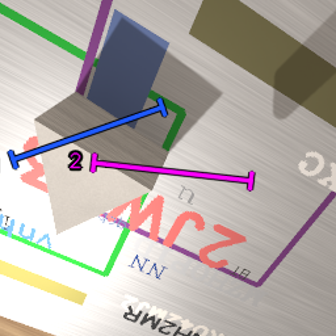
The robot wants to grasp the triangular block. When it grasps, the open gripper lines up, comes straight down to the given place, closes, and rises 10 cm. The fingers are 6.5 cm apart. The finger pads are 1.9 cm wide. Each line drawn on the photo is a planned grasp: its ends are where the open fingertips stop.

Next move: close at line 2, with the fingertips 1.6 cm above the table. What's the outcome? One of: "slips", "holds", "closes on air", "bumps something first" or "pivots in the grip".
bumps something first
